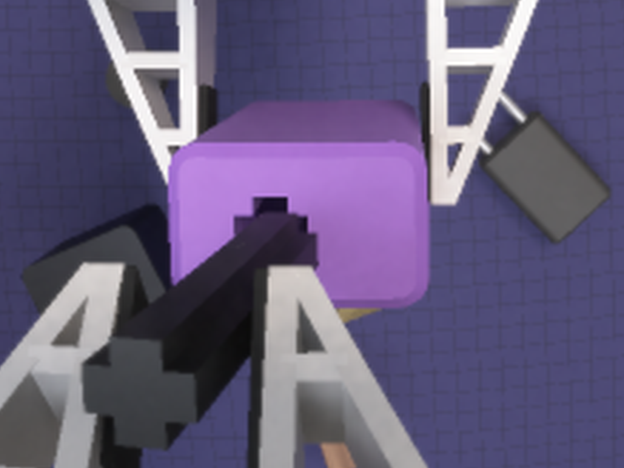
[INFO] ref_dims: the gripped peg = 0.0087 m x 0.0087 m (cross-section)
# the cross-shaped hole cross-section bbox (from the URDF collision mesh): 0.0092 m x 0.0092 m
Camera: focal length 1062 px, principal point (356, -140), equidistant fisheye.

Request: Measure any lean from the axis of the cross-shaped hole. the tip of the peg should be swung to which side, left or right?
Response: left

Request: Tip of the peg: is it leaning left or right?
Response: Right.

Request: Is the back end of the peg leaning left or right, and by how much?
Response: Left, 5.6°

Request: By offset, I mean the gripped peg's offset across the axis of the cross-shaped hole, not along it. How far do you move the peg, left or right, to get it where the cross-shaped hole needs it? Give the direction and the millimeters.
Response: 2 mm left

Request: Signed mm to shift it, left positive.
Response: 2 mm
